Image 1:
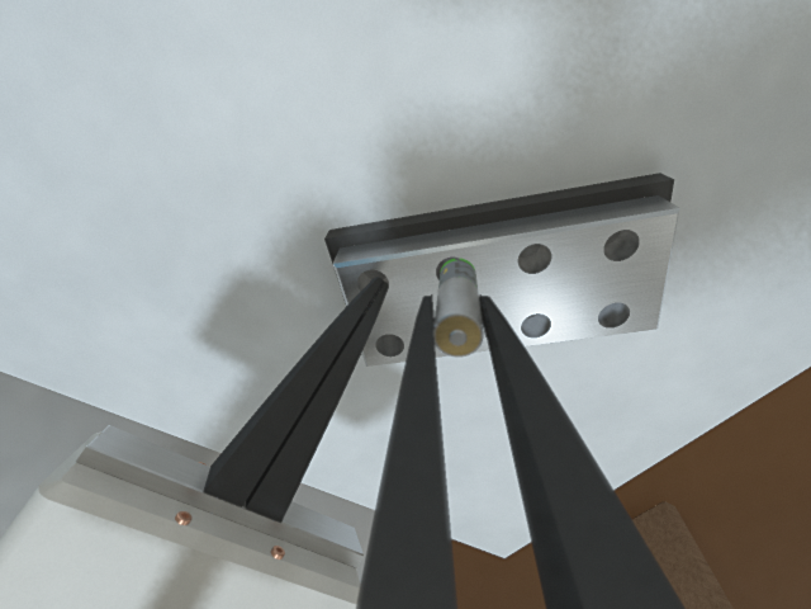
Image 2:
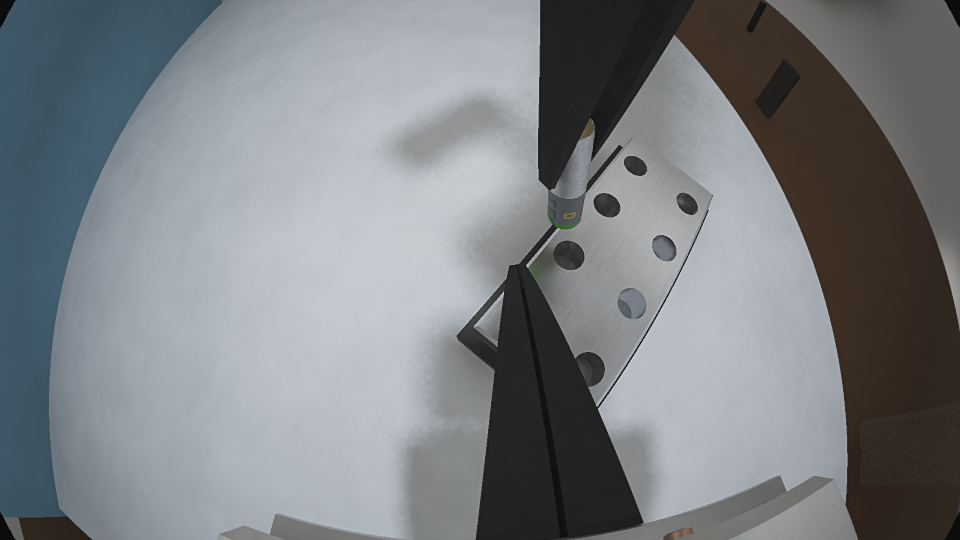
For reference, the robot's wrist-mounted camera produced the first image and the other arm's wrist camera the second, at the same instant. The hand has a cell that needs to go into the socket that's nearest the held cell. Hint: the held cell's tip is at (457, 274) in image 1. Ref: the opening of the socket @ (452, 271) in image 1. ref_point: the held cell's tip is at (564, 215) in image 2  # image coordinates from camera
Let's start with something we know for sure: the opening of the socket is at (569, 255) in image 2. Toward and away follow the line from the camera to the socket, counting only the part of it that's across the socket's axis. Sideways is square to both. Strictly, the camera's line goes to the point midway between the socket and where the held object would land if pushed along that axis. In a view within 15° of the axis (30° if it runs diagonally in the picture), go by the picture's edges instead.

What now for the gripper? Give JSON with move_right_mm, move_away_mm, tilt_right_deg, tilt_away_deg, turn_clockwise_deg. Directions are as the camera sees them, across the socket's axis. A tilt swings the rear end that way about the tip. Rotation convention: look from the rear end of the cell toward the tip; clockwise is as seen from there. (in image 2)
{"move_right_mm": 9.5, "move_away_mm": -4.1, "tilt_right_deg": 9, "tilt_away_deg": 2, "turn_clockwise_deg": 0}
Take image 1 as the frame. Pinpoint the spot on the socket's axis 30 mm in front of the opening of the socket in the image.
(457, 306)
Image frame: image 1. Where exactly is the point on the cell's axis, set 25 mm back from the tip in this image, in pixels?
(457, 300)
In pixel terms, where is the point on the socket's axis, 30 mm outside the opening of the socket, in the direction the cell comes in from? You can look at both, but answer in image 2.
(586, 223)
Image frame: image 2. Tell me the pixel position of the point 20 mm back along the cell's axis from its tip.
(567, 185)
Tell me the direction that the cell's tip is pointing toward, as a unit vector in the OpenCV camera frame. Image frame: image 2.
[0.16, 0.41, 0.90]
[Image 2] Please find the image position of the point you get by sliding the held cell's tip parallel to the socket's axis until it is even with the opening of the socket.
(554, 239)
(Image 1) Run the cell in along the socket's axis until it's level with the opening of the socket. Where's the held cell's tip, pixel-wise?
(453, 251)
